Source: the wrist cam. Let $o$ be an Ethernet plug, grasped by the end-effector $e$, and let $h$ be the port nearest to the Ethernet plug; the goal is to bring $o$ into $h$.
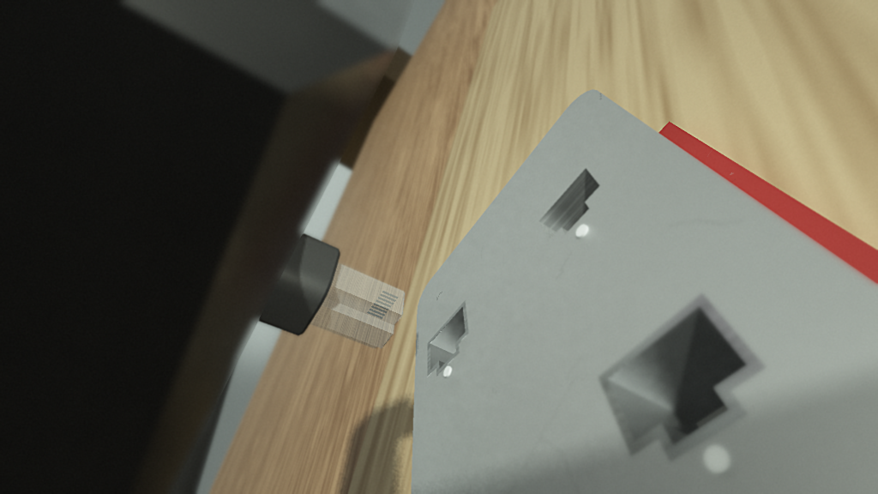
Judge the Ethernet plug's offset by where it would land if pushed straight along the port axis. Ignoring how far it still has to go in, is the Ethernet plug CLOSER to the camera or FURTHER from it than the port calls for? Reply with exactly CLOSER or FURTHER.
FURTHER
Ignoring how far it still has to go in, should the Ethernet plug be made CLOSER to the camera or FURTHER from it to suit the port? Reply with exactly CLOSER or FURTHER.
CLOSER
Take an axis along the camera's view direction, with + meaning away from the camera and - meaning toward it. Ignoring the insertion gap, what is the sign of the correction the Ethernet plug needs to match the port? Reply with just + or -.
-
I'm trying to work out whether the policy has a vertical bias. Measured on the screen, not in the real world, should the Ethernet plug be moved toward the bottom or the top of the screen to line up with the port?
Top
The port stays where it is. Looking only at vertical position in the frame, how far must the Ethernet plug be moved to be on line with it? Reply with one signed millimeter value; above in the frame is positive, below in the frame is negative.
+1 mm
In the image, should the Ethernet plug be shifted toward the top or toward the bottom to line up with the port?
Toward the top
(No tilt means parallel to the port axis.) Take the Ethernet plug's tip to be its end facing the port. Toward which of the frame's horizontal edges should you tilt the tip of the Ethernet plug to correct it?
Toward the bottom edge
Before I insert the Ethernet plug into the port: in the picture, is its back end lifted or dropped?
Dropped
